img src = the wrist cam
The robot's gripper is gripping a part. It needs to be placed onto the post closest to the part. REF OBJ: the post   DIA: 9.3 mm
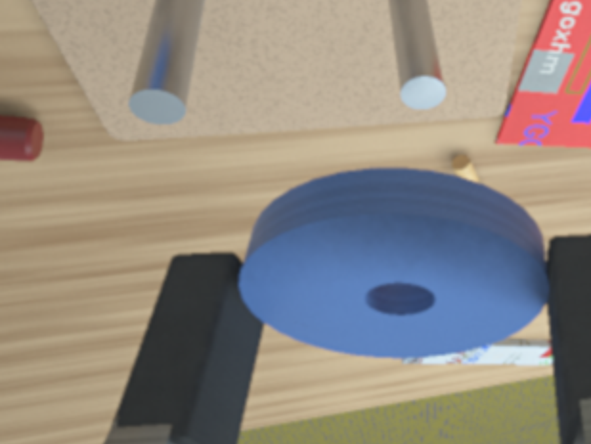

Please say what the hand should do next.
Swing the part's back end 9 degrees right, pivoting on its leading end. Shift the part 7.4 mm right and 4.9 mm away from the camera. Then push it straight on.
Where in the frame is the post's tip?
[423, 93]
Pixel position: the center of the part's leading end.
[403, 256]
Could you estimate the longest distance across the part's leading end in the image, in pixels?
293 px
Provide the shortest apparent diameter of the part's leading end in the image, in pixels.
152 px
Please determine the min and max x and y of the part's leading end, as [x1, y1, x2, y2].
[252, 166, 544, 318]
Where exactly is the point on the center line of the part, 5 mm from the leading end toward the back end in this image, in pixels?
[401, 284]
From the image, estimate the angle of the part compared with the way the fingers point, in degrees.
0 degrees
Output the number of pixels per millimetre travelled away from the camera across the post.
3.5
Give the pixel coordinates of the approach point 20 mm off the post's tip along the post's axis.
[435, 167]
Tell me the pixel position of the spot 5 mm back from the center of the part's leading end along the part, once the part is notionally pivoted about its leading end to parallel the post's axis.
[406, 284]
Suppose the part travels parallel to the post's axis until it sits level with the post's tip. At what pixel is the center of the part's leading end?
[384, 80]
